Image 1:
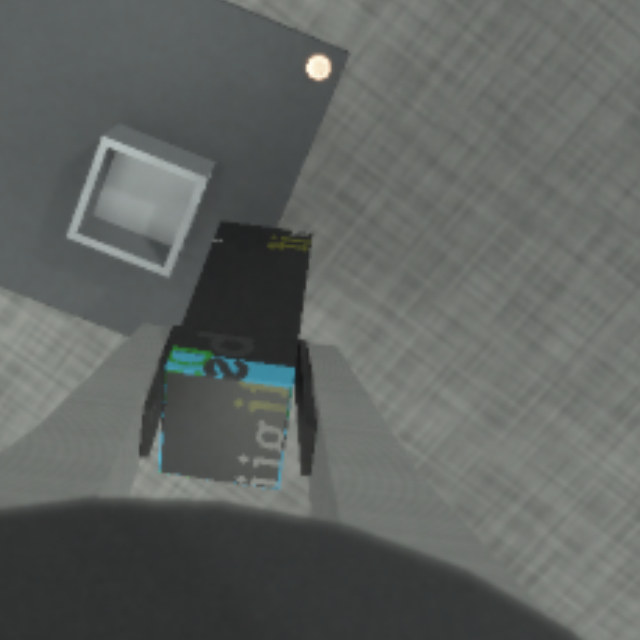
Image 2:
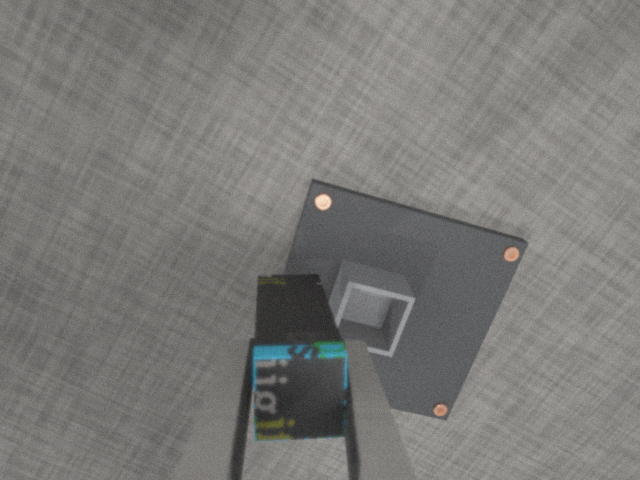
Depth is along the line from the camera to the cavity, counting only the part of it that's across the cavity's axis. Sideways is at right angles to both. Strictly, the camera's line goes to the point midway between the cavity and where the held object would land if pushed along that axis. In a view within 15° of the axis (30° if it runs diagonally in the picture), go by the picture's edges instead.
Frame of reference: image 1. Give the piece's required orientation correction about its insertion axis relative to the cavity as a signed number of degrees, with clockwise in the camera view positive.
15°

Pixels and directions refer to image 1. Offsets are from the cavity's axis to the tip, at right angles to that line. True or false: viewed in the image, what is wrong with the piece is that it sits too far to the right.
True

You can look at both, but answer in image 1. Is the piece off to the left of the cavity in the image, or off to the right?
It's off to the right.

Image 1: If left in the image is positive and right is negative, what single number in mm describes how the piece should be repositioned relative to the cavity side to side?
+29.9 mm

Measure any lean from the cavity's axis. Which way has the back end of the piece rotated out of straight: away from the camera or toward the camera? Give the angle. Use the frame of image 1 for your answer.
Away from the camera, 8°

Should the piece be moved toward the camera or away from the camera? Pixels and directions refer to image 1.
toward the camera

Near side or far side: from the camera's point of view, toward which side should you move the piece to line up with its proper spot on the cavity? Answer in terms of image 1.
Near side

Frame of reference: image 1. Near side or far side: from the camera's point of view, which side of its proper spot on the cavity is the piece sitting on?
Far side
